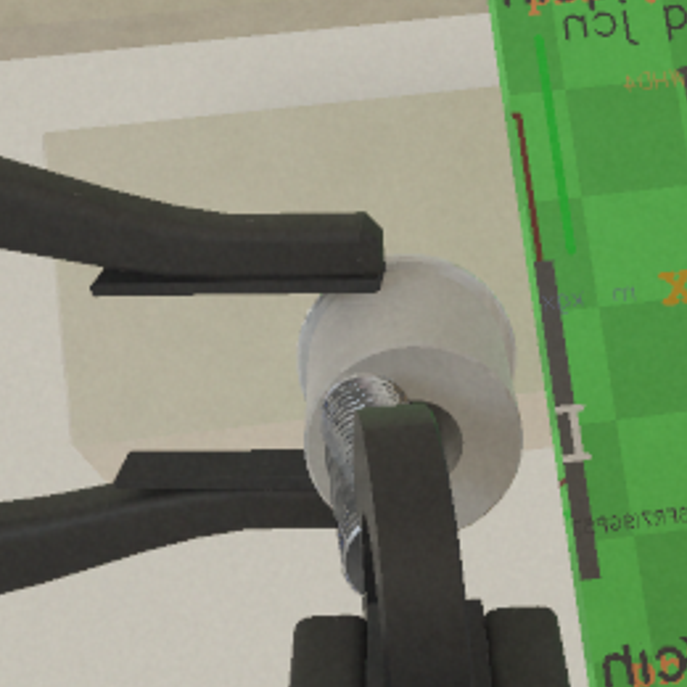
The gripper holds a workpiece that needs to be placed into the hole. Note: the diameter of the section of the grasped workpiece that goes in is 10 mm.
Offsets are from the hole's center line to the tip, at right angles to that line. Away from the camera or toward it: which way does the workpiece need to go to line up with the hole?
away
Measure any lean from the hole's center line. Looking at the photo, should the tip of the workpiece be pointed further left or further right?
It should be pointed further right.
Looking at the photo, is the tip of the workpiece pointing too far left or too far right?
It's pointing too far left.
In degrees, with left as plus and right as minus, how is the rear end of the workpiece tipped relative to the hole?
-4°
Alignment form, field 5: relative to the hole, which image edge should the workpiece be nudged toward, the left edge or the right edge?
Right edge
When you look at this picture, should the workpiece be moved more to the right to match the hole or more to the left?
right
